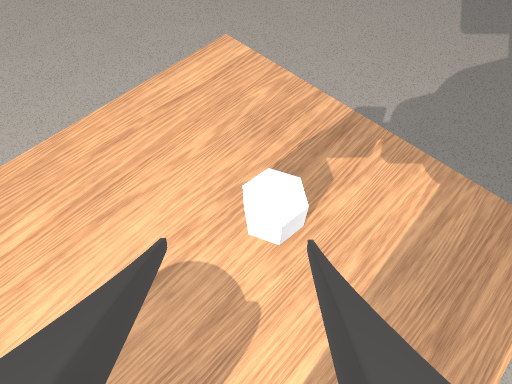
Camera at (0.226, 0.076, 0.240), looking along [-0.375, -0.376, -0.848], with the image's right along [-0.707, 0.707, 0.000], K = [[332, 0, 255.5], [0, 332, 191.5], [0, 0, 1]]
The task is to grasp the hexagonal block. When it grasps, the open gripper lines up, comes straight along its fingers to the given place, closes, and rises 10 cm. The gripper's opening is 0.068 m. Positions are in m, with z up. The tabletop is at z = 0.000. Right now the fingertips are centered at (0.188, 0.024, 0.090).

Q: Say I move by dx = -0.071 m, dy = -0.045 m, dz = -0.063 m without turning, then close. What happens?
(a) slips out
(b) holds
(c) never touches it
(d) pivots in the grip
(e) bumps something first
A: b

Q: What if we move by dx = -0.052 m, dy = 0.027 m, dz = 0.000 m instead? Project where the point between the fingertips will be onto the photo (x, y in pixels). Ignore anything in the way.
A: (347, 211)

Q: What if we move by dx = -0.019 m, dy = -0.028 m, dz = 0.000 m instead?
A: (227, 186)

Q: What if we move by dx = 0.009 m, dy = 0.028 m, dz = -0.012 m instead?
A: (264, 306)

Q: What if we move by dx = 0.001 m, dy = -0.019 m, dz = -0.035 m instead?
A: (216, 247)
